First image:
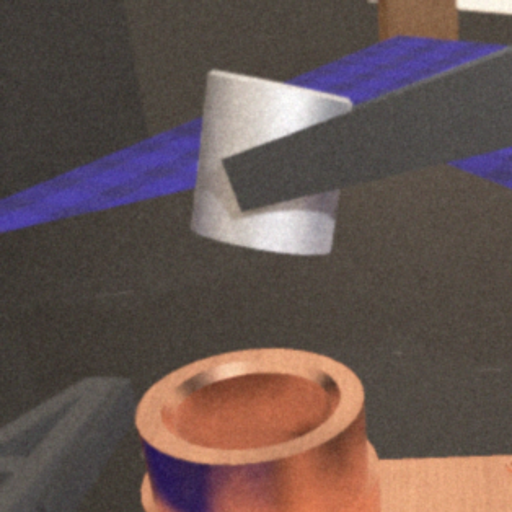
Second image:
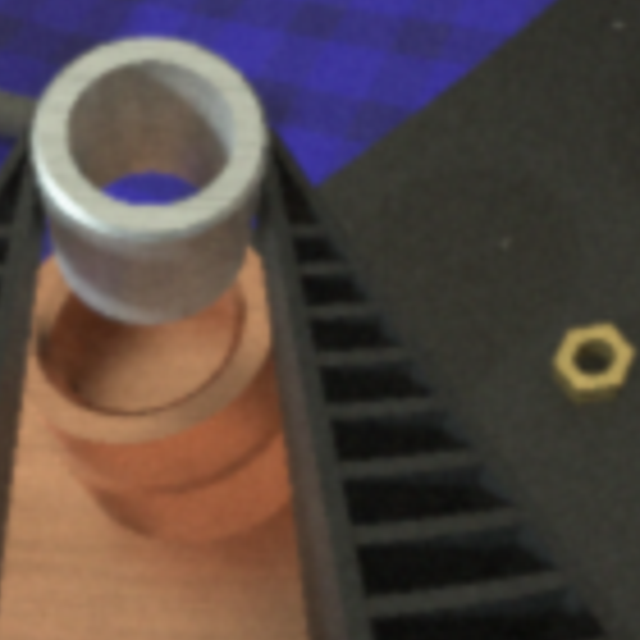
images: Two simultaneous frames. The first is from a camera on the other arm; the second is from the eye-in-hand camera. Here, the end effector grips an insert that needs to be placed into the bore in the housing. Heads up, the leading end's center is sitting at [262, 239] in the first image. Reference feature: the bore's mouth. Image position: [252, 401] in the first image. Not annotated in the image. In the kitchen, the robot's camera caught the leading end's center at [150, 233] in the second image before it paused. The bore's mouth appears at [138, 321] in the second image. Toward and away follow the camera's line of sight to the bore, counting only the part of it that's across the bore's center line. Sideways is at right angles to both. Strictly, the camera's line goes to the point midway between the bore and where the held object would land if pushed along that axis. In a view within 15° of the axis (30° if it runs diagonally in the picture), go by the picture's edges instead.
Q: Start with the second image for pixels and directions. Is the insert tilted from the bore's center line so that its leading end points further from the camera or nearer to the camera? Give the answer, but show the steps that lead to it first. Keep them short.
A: Leading end at [150, 233]
20 mm back along its center line: [150, 163]
If it were straight, that would be at [107, 134]
The difference has a component of 38.0 px nearer to the camera
At about 6.3 px/mm, that's 38.0 / 6.3 = 6.0 mm
Its rear end leans asin(6.0 / 20) = 17° that way, so its leading end points further from the camera
Answer: Further
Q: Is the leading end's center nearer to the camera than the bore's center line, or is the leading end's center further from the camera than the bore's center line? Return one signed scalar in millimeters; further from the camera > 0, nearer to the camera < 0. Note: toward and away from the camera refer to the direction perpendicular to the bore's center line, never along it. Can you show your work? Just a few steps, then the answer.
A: The second image: leading end at [150, 233], bore at [138, 321]
The first image: leading end at [262, 239], bore at [252, 401]
Let g be the gap along the axis, d the offset away from the second image's camera, and s the offset to the right in the second image
s ≈ 7.0 mm
In the second image it looks 9.7 mm out along the axis: 0.57 g + 0.82 d - 0.03 s = 9.7
In the first image it looks 29.5 mm out along the axis: 0.86 g - 0.14 d + 0.49 s = 29.5
Solving: g = 29.0 mm, d = -8.1 mm
Answer: -8.1
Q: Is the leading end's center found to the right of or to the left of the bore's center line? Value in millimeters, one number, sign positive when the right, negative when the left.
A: 7.0
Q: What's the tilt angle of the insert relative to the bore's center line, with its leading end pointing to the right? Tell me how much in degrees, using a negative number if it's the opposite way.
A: -8
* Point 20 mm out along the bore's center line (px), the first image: [238, 307]
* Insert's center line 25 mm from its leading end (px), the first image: [280, 101]
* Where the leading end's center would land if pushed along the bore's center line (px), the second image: [199, 341]
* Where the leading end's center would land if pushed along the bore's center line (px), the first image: [279, 374]
